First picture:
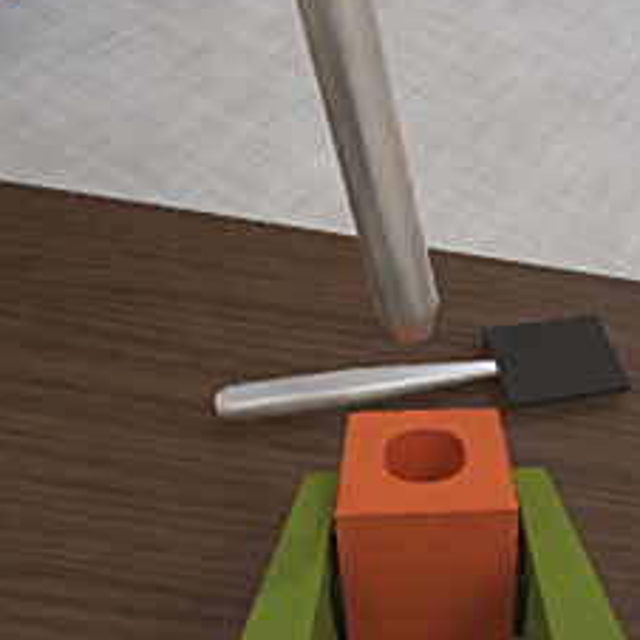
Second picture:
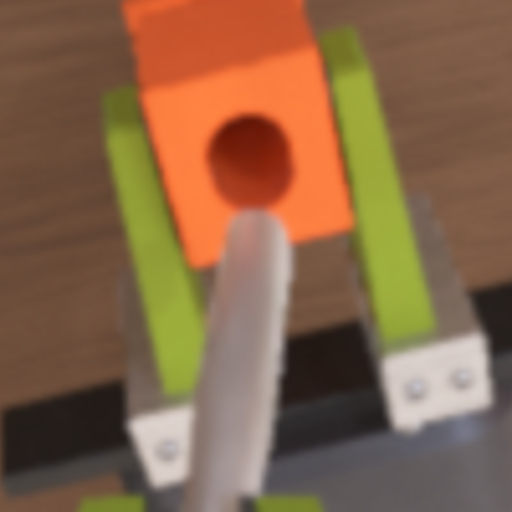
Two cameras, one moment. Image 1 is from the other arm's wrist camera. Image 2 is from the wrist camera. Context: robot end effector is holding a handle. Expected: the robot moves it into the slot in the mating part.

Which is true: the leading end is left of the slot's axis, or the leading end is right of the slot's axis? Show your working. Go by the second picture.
Leading end at (259, 231), slot at (250, 163)
Gap along the axis ≈ 21.0 mm
Pushed straight in, it lands at (245, 169)
Its miss has a component of 6.2 px left
Scale that way ≈ 6.71 px/mm
Offset = 6.2 / 6.71 = 0.9 mm
=> left

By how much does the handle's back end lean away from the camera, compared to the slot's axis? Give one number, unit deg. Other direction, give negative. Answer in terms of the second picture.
+1

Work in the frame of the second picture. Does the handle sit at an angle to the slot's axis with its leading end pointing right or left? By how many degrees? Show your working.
Leading end at (259, 231)
50 mm back along its center line: (224, 464)
If it were straight, that would be at (307, 445)
The difference has a component of 85.3 px left
At about 9.43 px/mm, that's 85.3 / 9.43 = 9.0 mm
Its back end leans asin(9.0 / 50) = 10° that way, so its leading end points right
=> right, 10°
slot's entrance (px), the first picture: (424, 454)
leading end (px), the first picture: (414, 332)
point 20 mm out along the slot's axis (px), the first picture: (421, 336)
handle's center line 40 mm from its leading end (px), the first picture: (338, 9)
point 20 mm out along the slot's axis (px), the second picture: (264, 223)
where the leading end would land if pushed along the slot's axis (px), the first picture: (418, 456)
